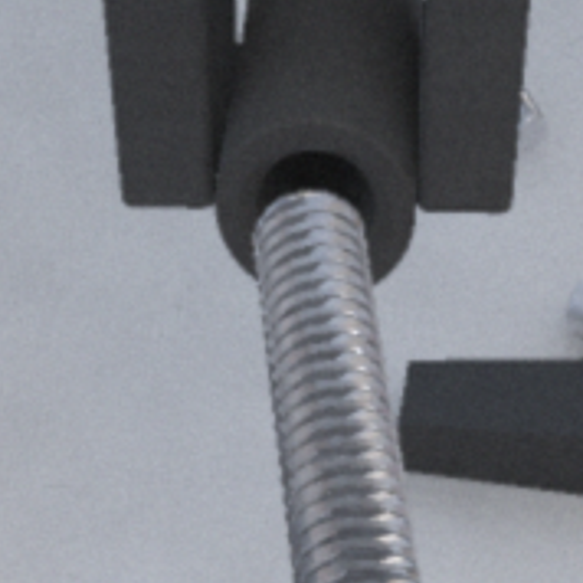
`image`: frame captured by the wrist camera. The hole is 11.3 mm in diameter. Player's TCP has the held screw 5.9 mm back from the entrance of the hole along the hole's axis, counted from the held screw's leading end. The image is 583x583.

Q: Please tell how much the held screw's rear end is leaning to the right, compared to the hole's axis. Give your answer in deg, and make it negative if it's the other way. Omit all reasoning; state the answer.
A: +10.1
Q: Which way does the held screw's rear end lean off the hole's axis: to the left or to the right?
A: Right
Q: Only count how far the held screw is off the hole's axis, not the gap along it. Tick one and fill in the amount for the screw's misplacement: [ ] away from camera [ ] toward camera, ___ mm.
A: Toward camera, 3 mm
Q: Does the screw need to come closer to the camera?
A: No.
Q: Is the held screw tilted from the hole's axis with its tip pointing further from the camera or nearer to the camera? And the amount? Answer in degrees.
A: Nearer, 5.0 degrees
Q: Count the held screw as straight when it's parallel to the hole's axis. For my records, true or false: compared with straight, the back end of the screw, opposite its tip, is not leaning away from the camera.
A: False
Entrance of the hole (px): [314, 218]
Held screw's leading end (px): [307, 234]
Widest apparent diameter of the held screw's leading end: 108 px
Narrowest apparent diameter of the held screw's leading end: 88 px
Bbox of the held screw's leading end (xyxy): [254, 188, 360, 277]
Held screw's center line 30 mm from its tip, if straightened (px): [282, 486]
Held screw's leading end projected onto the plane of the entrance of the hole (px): [311, 192]
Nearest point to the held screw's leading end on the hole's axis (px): [310, 260]
